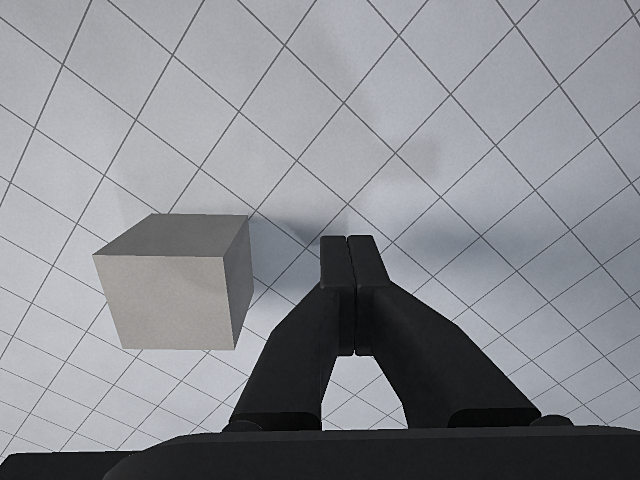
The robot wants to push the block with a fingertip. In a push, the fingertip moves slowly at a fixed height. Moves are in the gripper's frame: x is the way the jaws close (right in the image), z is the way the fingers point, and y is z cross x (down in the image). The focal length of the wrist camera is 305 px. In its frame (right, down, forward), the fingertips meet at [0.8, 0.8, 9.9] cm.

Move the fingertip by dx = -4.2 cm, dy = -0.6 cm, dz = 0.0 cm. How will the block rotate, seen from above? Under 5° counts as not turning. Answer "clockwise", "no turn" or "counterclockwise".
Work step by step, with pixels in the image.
The push goes from [346, 266] to [214, 251].
In the image, it goes mostly left.
The center of mass is at [190, 276]. Projected to the push's height, it's at [182, 287].
The push's line passes above the center of mass.
Pushing left, above the center of mass, turns it counterclockwise.
Answer: counterclockwise

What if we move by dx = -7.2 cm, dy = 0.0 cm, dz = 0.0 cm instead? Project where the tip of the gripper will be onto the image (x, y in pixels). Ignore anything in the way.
[124, 270]

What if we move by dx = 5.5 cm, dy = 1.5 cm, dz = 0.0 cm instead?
[506, 302]
